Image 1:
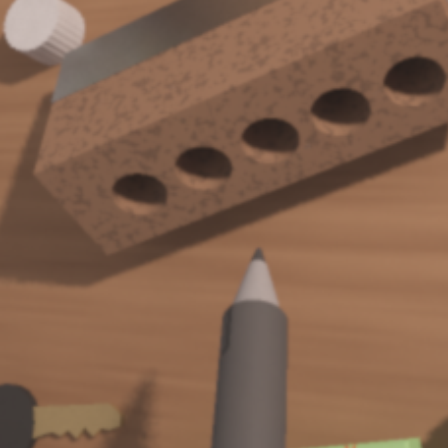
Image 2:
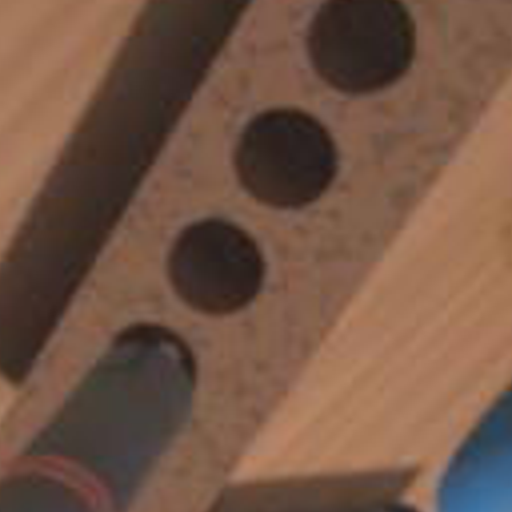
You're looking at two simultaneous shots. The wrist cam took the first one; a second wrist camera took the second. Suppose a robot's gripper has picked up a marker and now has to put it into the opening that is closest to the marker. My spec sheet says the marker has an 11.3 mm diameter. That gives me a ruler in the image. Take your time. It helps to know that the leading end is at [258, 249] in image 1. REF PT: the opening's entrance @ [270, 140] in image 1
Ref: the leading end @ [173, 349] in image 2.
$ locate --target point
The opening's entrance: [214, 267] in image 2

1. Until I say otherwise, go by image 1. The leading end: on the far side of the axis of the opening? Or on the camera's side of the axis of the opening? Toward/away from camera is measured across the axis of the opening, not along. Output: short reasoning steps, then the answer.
Image 1: leading end at [258, 249], opening at [270, 140]
Image 2: leading end at [173, 349], opening at [214, 267]
Let g be the gap along the axis, d the offset away from image 1's camera, and s the offset to the right in image 1
s ≈ -3.2 mm
In image 1 it looks 20.0 mm out along the axis: 0.65 g + 0.76 d + 0.01 s = 20.0
In image 2 it looks 2.3 mm across the axis (right is positive): -0.95 d - 0.31 s = 2.3
Solving: g = 32.4 mm, d = -1.4 mm
Final answer: camera's side
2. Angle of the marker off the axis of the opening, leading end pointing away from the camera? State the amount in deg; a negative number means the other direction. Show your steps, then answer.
Leading end at [258, 249]
30 mm back along its center line: [251, 393]
If it were straight, that would be at [263, 393]
The difference has a component of 0.0 px towards the camera
At about 3.77 px/mm, that's 0.0 / 3.77 = 0.0 mm
Its tail end leans asin(0.0 / 30) = 0° that way
Final answer: 0
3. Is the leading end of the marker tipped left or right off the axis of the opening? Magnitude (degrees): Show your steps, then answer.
Leading end at [258, 249]
30 mm back along its center line: [251, 393]
If it were straight, that would be at [263, 393]
The difference has a component of 11.8 px left
At about 6.34 px/mm, that's 11.8 / 6.34 = 1.9 mm
Its tail end leans asin(1.9 / 30) = 4° that way, so its leading end points right
Final answer: 4° right
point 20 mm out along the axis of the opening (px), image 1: [273, 206]
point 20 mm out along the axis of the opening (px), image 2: [172, 316]
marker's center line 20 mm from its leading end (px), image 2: [130, 407]
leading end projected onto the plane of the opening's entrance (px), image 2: [242, 265]
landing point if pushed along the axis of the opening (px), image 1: [255, 136]
